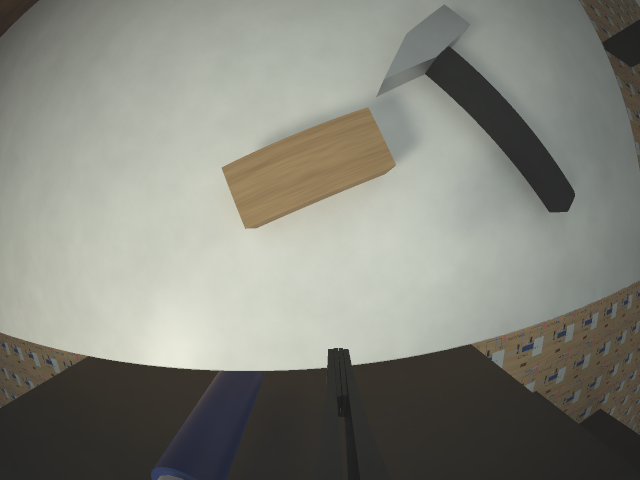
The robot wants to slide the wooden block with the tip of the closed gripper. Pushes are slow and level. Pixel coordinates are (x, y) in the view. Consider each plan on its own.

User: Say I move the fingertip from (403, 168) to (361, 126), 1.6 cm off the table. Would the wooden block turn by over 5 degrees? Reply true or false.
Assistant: true

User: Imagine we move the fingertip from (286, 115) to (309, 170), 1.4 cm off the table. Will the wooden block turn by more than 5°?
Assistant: No

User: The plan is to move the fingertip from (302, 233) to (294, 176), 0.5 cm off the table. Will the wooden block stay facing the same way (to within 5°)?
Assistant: No

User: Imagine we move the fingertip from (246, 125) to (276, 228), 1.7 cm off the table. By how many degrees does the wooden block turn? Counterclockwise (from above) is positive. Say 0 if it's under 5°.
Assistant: 50

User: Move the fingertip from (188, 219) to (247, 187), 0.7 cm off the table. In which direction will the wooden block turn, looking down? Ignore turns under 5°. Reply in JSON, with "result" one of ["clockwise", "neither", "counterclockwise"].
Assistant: {"result": "neither"}

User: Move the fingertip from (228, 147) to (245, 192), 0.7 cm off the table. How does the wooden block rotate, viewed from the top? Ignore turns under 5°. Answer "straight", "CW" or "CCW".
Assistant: CCW

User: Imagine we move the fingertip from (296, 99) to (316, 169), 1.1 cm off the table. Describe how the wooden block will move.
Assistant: It slides, and turns clockwise by about 25° (seen from above).

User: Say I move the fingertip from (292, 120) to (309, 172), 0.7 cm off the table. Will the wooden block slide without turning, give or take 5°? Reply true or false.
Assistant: true

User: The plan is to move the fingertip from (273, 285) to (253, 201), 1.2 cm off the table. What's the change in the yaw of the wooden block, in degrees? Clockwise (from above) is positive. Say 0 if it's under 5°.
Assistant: 19

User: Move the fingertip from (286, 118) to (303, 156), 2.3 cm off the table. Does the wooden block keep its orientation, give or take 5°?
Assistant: Yes.

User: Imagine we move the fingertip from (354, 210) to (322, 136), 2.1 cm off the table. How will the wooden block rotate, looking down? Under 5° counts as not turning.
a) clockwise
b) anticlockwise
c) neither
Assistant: b

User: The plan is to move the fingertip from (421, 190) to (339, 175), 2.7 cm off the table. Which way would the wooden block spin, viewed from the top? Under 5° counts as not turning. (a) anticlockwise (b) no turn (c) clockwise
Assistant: a

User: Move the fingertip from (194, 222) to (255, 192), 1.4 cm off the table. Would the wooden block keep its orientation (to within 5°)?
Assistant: Yes.

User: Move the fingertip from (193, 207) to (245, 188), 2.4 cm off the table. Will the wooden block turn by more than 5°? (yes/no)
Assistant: no

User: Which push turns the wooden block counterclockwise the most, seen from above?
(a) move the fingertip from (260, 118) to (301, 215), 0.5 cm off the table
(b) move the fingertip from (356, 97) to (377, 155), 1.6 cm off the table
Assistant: (a)
